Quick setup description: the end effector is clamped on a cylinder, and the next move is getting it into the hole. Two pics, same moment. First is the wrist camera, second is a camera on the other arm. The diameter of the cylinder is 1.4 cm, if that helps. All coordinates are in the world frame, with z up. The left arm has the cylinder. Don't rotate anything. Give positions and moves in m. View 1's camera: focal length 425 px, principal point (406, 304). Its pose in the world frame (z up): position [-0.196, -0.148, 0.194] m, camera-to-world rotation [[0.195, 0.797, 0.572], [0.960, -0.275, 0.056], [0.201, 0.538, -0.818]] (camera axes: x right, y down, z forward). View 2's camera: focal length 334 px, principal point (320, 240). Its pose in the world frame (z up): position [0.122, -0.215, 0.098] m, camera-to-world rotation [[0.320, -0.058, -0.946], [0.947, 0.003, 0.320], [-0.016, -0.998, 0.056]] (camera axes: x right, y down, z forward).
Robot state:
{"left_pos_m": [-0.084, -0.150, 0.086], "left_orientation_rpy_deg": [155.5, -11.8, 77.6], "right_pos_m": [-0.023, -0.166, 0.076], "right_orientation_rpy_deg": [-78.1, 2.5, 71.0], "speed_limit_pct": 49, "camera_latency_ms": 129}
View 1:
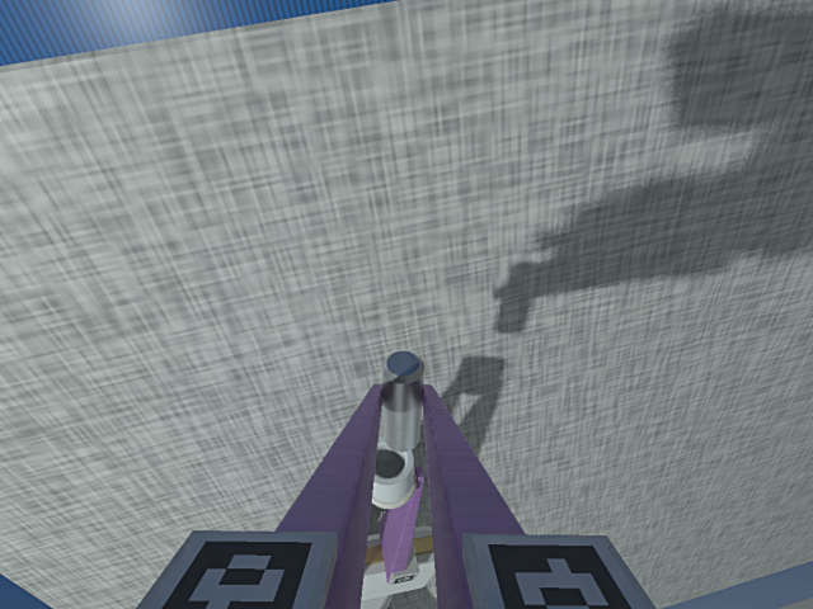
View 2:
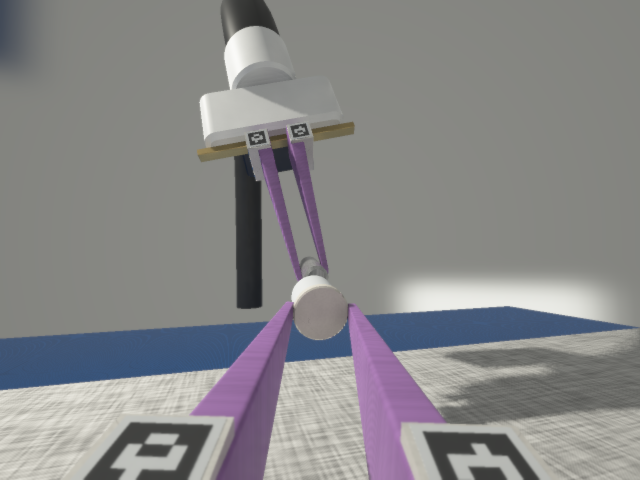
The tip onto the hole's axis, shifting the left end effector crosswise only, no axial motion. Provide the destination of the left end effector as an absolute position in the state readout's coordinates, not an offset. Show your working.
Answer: Now at [-0.084, -0.150, 0.086]
Move by [-0.001, -0.006, -0.003]
x: -0.084 - 0.001 = -0.085
y: -0.150 - 0.006 = -0.156
z: 0.086 - 0.003 = 0.083
Final answer: [-0.085, -0.156, 0.083]

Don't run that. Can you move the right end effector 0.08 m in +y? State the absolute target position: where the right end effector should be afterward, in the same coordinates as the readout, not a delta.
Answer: [-0.023, -0.086, 0.076]
